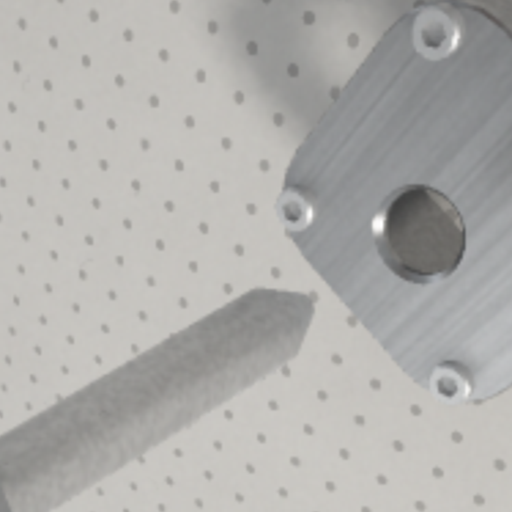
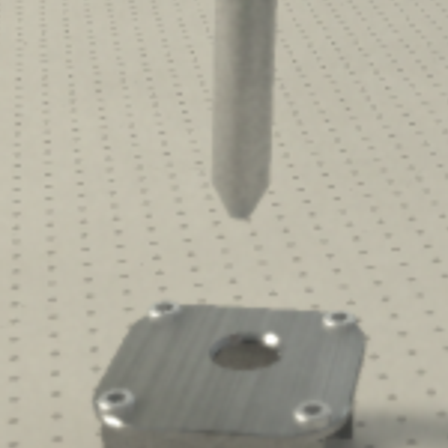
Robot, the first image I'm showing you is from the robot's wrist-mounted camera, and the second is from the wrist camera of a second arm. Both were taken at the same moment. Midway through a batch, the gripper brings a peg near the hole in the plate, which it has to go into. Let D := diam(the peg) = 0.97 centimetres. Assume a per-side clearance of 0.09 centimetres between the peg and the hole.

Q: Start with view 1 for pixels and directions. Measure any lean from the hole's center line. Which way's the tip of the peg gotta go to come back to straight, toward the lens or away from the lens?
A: Away
